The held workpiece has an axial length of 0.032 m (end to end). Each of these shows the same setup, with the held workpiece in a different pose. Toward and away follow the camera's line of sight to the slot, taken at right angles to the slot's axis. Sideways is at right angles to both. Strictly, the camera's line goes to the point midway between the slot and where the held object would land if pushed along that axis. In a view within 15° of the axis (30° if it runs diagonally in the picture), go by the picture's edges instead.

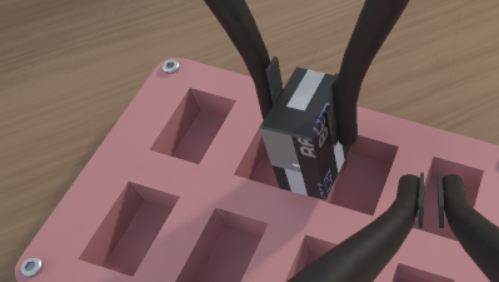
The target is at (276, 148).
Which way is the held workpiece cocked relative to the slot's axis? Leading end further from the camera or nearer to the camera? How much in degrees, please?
6.8° nearer

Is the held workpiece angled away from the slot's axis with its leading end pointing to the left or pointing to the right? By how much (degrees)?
0.2° right

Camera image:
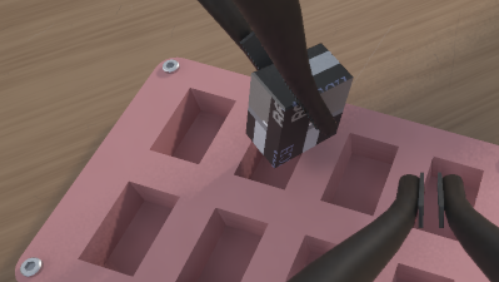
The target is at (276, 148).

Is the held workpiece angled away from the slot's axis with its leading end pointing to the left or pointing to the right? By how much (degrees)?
14.3° left

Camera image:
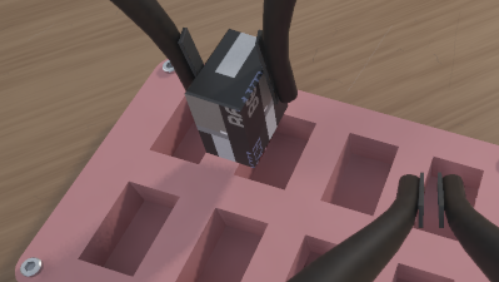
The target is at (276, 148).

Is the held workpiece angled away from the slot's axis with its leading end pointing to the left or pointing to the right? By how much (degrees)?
4.0° left

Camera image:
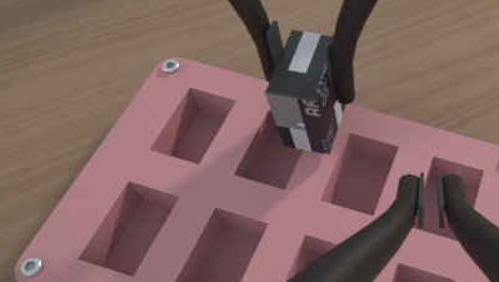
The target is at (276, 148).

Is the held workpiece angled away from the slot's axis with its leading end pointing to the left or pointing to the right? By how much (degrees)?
1.9° right

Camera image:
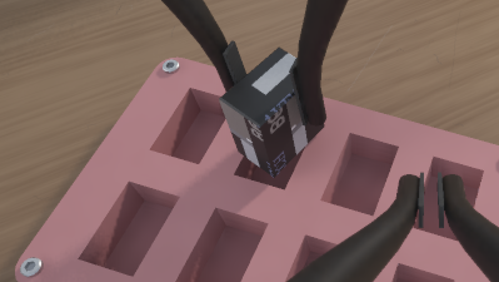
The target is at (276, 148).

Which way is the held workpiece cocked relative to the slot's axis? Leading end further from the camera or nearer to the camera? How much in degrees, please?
1.3° further

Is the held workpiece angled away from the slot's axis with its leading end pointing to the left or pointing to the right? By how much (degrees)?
1.7° left

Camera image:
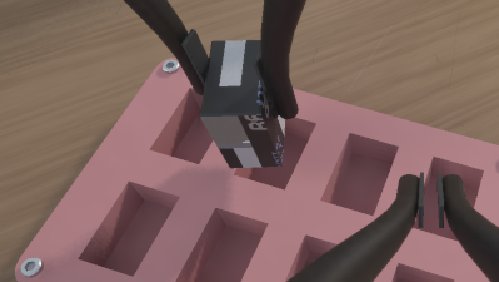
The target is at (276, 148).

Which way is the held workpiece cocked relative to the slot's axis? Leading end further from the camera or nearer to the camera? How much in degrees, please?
2.0° further

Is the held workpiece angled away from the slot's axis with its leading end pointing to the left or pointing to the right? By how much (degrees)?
2.0° right

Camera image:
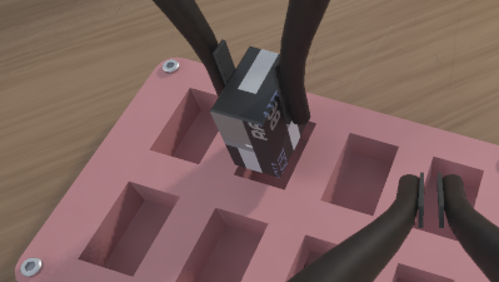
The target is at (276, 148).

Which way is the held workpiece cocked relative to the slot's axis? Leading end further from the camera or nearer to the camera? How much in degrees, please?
0.0°

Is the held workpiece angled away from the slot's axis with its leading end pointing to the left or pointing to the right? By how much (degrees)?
0.0°
